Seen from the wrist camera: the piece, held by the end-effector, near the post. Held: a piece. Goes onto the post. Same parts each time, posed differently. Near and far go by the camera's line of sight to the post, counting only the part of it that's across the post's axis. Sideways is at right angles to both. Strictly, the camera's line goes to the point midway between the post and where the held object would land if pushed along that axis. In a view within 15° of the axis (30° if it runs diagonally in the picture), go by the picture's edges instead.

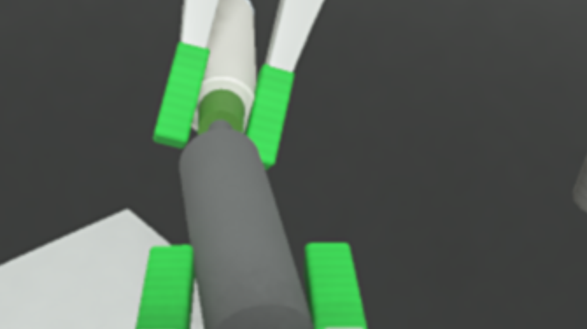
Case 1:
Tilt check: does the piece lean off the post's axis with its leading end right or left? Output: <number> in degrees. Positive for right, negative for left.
-9
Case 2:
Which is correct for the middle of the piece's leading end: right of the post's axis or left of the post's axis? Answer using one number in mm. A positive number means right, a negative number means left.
+0.3
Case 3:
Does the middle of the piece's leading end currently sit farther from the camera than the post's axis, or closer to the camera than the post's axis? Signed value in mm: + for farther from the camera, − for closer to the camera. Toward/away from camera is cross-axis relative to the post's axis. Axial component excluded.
-0.5

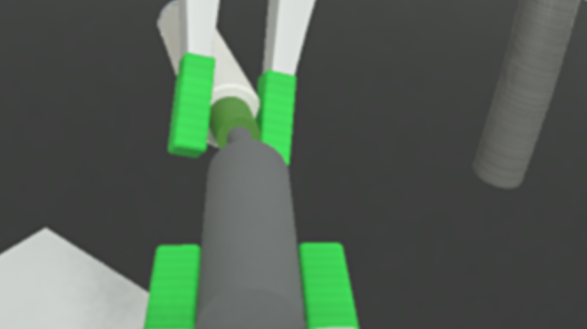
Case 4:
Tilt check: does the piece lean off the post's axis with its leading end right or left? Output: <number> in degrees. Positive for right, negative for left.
+10
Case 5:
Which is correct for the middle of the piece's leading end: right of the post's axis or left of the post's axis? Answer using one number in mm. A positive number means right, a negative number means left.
-1.5

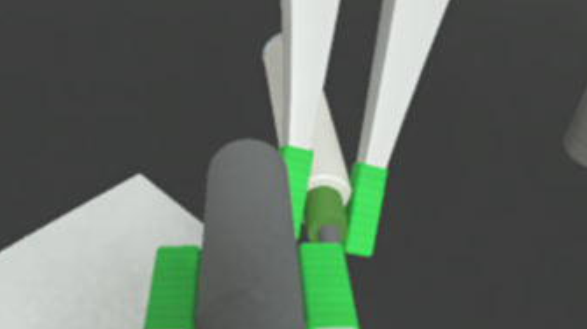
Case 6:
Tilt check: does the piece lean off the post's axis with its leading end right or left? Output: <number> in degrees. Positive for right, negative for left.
+2
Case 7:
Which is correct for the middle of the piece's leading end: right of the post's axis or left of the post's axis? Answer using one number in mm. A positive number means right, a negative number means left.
-15.1
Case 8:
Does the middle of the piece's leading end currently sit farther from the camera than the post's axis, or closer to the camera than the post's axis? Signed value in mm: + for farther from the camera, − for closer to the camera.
-31.4

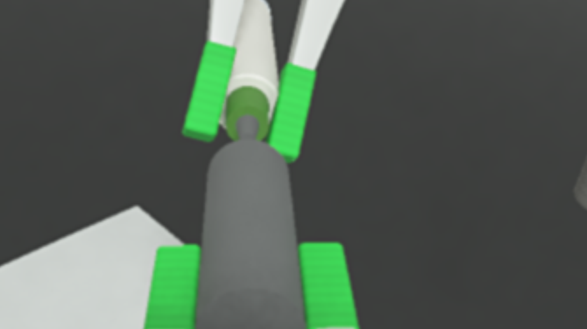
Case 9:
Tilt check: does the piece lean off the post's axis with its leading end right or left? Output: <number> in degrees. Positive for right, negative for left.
0
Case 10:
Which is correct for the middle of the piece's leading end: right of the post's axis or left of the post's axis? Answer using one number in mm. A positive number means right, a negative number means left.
0.0
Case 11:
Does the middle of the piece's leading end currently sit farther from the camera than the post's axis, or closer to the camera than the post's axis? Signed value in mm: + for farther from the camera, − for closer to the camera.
0.0

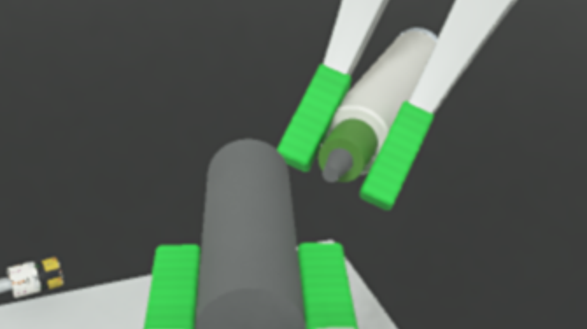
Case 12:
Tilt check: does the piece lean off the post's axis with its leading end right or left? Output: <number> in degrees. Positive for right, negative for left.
-22
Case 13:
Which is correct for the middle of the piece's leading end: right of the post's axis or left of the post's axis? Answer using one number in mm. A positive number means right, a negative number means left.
-15.3

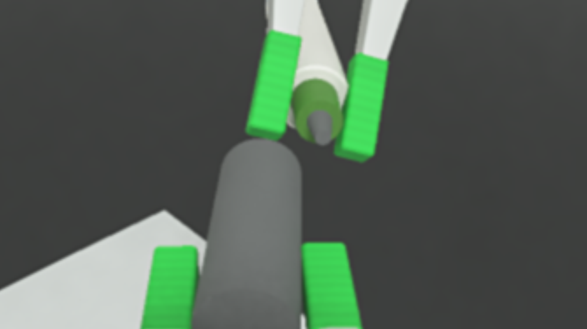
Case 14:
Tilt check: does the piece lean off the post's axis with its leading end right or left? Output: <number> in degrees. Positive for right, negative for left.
+4
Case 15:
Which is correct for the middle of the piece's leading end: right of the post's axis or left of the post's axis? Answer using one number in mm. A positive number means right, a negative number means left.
-13.1
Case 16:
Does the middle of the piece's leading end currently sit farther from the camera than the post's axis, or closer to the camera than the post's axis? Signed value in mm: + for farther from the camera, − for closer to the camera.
+5.2

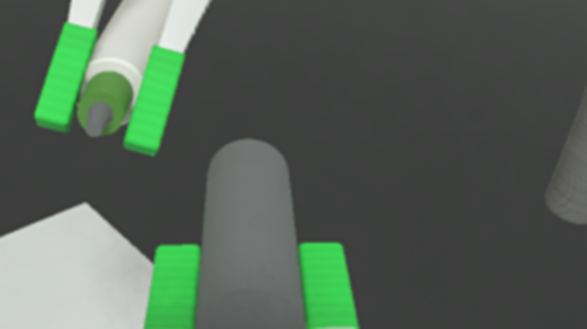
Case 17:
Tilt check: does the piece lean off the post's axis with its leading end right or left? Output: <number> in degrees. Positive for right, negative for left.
0
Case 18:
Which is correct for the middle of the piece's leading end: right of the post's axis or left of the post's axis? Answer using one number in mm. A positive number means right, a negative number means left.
+31.7
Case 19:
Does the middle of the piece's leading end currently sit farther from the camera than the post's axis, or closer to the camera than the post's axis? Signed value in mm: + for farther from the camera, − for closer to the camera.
+3.0

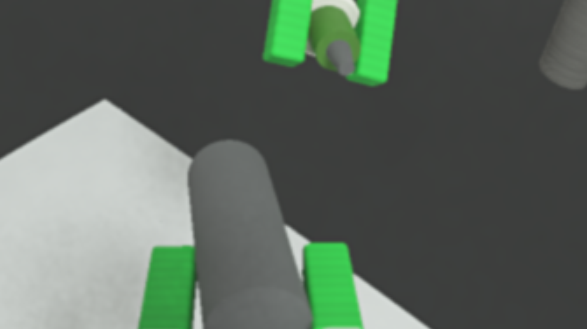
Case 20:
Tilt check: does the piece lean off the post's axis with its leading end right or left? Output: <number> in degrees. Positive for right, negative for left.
-3
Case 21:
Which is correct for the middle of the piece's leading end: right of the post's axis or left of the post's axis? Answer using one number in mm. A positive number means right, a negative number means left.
-29.1
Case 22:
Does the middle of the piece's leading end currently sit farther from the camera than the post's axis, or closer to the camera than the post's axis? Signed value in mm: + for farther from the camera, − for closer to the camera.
+8.4
